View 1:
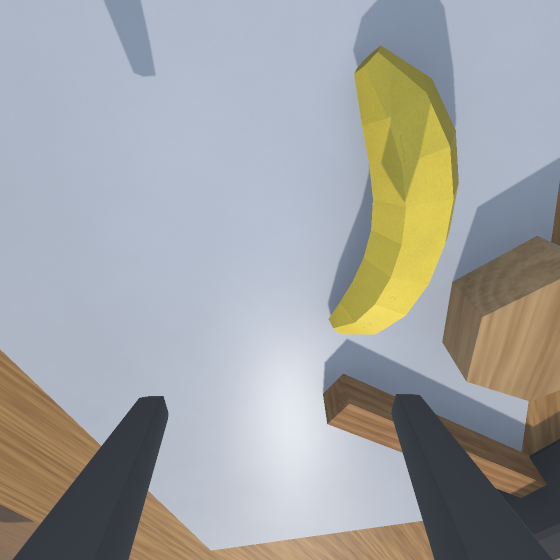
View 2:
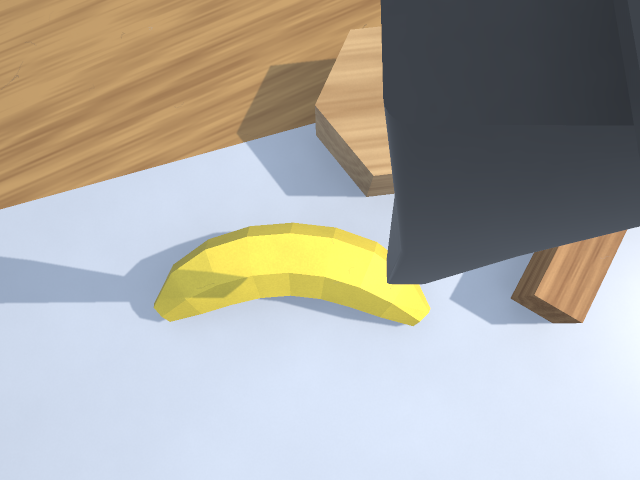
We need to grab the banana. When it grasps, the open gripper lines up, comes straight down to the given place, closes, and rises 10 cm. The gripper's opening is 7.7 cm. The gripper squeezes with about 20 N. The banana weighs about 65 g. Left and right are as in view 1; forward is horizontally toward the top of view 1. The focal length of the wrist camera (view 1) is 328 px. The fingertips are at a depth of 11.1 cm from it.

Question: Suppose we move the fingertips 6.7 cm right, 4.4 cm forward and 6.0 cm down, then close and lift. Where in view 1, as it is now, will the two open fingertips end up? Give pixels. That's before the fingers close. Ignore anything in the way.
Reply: (346, 216) and (527, 215)

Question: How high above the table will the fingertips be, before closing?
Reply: 1.0 cm

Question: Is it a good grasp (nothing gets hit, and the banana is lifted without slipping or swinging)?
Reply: Yes.
